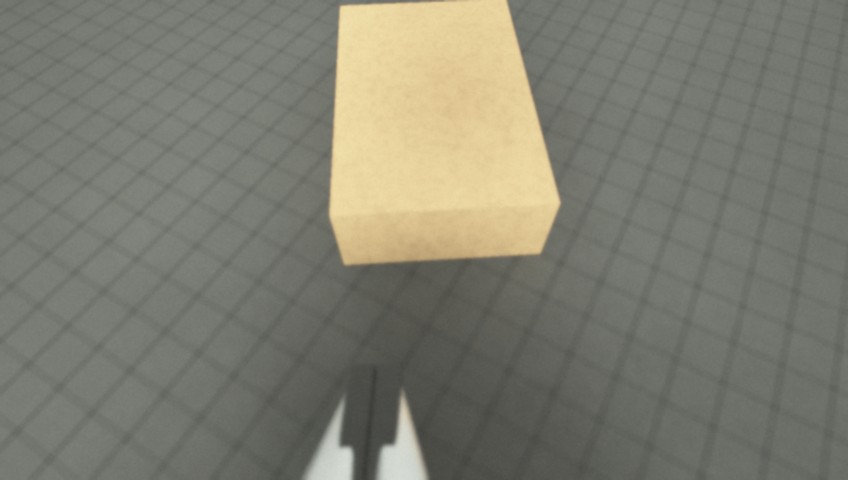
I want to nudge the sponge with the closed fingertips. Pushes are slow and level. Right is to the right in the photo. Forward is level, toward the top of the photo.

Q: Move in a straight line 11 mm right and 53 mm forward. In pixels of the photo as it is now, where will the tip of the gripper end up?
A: (427, 204)

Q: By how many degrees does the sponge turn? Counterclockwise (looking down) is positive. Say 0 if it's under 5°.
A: 0

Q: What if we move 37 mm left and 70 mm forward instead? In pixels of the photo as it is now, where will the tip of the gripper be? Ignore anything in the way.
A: (268, 159)
